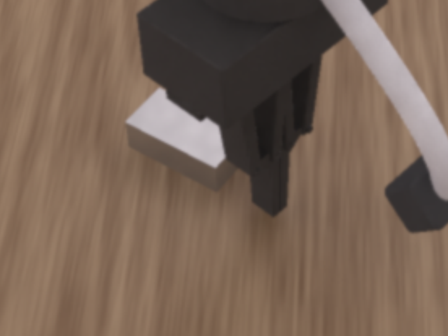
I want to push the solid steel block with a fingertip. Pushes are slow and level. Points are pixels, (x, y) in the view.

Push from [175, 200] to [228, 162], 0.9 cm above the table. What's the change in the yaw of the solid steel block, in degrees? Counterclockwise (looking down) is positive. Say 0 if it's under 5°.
31
